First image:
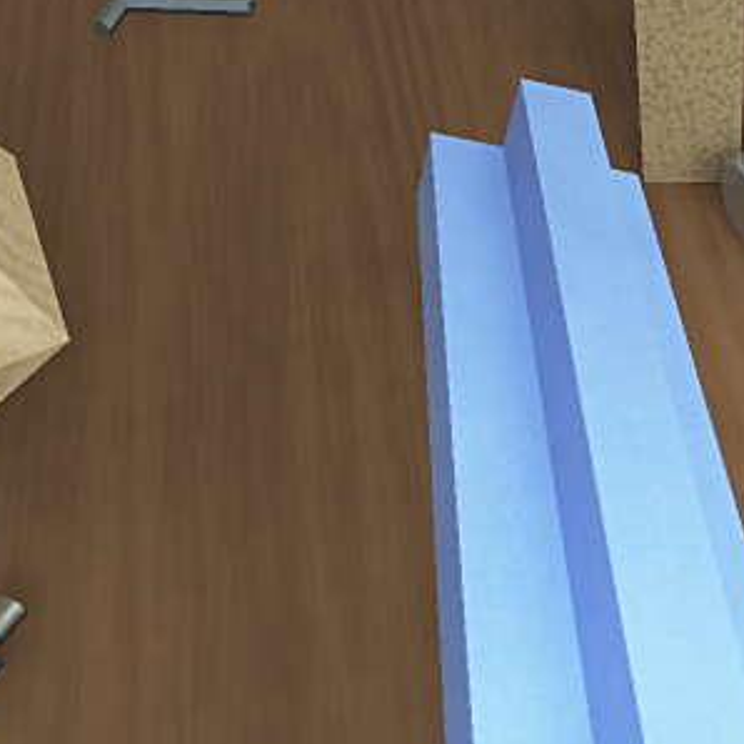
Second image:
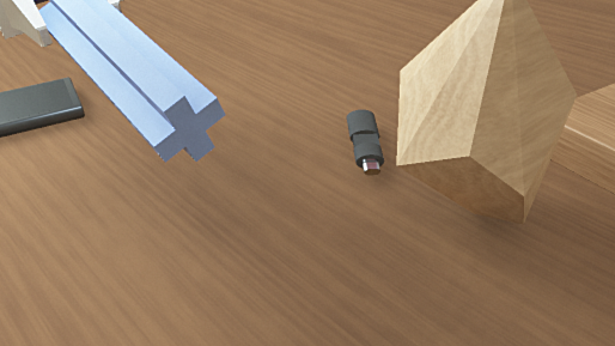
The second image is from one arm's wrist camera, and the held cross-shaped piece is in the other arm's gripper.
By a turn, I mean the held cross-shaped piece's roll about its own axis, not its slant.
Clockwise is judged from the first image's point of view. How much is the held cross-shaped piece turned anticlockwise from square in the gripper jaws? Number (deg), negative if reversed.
-16
